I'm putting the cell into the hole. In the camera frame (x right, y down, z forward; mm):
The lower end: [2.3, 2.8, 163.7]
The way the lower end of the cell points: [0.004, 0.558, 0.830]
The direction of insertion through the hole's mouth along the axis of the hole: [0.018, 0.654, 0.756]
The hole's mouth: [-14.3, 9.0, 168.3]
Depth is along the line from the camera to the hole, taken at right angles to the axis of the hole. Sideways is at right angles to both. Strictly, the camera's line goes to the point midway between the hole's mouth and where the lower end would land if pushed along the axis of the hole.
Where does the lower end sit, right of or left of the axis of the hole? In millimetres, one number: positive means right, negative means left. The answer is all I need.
16.8
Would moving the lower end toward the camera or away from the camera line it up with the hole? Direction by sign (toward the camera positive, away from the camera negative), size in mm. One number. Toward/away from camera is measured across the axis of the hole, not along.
0.3
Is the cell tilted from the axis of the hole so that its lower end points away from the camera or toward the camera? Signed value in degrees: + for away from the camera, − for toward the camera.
7.0
